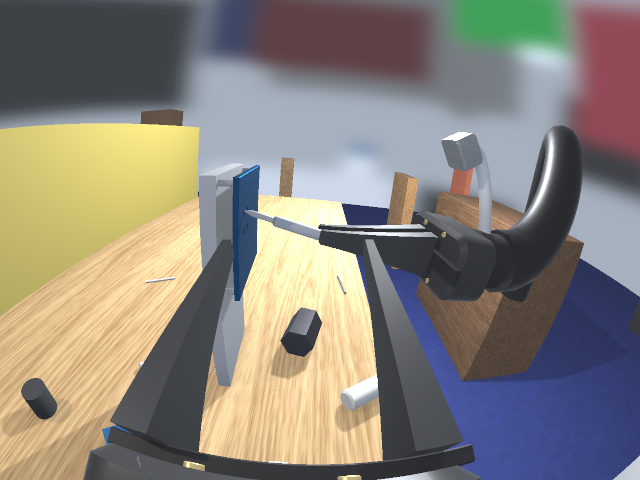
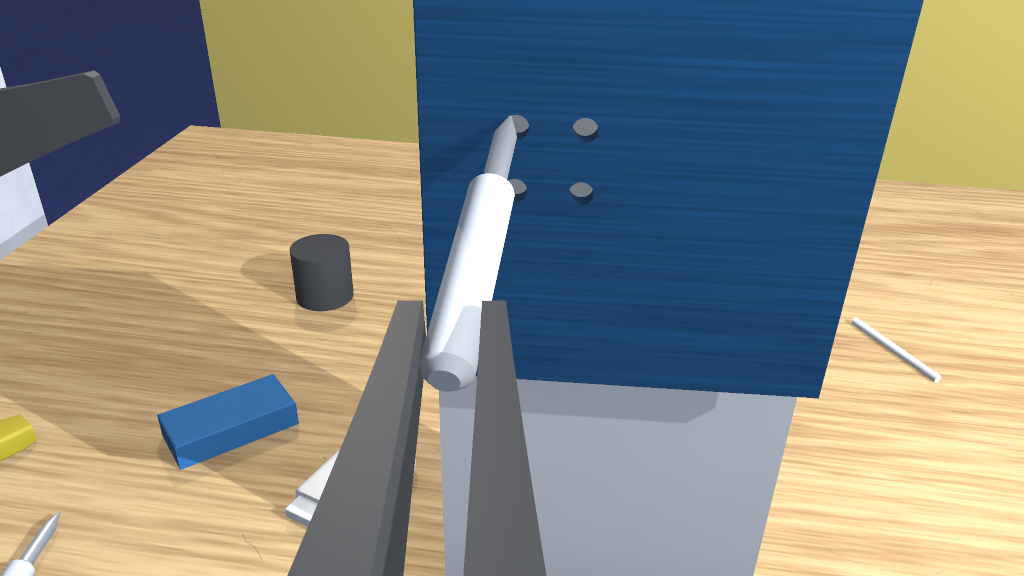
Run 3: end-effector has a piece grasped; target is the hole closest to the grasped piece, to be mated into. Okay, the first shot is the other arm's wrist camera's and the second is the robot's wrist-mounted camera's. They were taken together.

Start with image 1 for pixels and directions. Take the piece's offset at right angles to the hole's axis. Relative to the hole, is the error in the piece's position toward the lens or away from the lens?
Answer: Toward the lens

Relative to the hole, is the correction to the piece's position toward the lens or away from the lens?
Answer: Away from the lens

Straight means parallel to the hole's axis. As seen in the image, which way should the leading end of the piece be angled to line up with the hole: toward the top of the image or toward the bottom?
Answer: bottom

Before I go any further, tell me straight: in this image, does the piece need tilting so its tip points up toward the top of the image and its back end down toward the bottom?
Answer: No

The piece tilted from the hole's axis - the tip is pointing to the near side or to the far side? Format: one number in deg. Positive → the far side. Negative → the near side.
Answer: -0.6

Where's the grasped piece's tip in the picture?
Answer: (244, 210)

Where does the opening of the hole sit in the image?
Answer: (244, 213)

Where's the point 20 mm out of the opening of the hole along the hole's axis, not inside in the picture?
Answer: (268, 214)

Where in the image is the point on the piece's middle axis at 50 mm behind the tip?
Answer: (302, 229)

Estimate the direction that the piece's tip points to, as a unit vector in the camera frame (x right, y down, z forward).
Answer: [-0.95, -0.30, -0.11]

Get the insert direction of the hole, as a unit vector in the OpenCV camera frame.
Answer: [-0.99, -0.07, -0.08]

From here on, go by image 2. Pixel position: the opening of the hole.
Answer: (516, 127)

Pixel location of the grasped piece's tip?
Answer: (510, 116)

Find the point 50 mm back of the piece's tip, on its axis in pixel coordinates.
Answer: (471, 272)

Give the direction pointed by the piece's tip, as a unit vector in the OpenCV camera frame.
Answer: [0.13, -0.70, 0.71]

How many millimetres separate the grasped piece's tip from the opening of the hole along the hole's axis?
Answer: 0.2 mm

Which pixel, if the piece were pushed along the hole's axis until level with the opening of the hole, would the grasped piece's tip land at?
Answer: (510, 116)

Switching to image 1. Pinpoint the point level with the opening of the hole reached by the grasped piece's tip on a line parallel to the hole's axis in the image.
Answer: (243, 210)

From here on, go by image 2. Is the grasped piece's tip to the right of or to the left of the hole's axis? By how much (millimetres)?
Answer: Left, 1.8 mm

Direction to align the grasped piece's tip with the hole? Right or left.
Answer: Right
